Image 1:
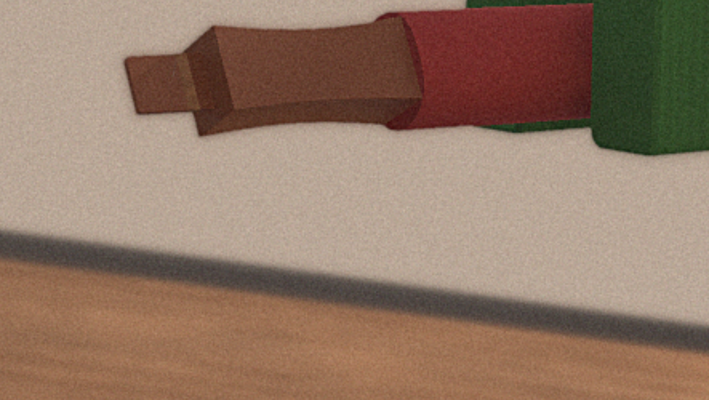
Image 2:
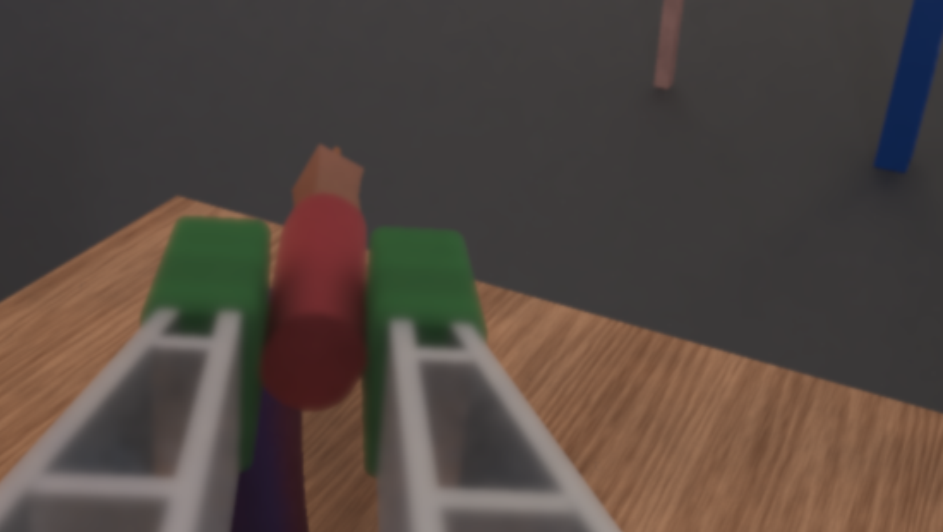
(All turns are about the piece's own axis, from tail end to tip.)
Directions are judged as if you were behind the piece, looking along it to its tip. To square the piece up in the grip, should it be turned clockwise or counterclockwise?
Counterclockwise
